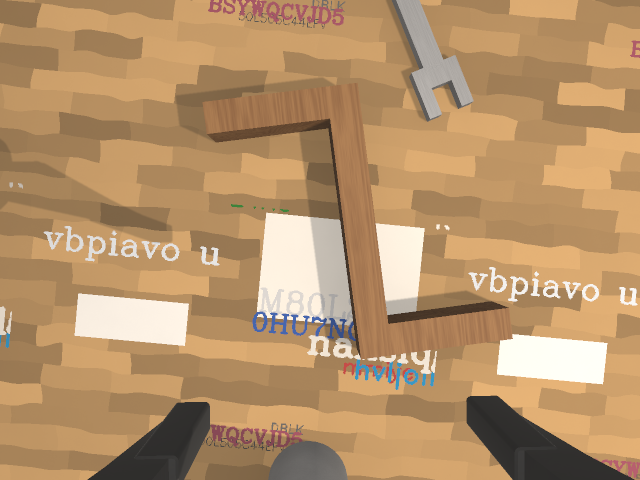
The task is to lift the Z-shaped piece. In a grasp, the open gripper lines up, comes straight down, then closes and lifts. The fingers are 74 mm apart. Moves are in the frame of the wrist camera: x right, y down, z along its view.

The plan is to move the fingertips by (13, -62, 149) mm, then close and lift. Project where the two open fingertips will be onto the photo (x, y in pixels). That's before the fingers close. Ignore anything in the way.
(289, 220) and (412, 218)

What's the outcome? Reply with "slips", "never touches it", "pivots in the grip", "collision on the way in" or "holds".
holds

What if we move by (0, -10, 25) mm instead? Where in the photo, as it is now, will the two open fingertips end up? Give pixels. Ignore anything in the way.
(227, 358) and (443, 354)

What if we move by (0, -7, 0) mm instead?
(210, 392) and (465, 387)

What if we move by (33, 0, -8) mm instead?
(324, 426) and (593, 420)

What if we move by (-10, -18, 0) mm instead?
(175, 352) and (431, 347)

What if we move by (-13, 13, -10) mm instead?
(152, 477) and (427, 471)

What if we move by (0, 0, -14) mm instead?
(198, 435) and (481, 428)

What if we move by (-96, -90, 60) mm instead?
(11, 145) and (191, 143)
